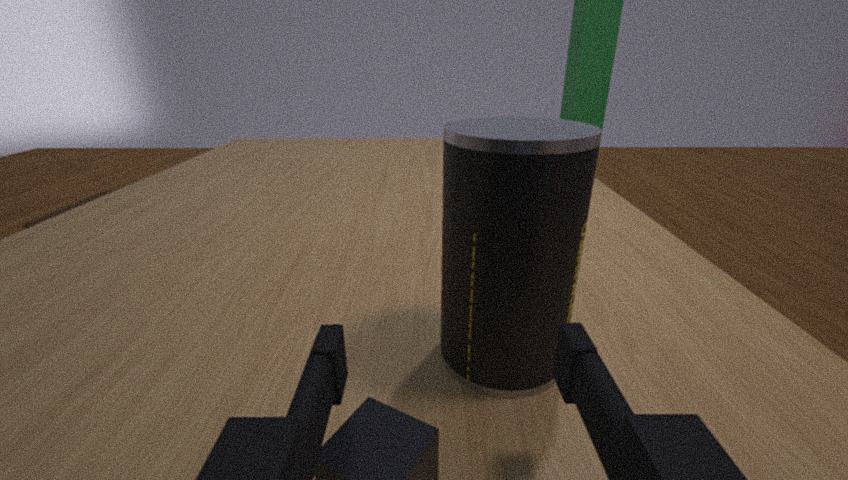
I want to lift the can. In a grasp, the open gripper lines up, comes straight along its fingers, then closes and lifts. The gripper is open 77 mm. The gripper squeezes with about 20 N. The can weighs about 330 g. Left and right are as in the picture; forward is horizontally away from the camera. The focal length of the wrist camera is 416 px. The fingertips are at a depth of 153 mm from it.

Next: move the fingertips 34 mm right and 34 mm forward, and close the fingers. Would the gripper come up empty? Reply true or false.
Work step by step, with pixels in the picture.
Open fingertips: (436, 300) and (610, 299)
Their height above the table: 51 mm
Way in: clear.
The fingers overlap it by 6 mm from their tips.
They only catch its edge, so the first finger pushes it aside.
Answer: true

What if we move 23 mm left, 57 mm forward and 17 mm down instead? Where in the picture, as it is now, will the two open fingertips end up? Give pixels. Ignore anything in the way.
(322, 304) and (474, 303)
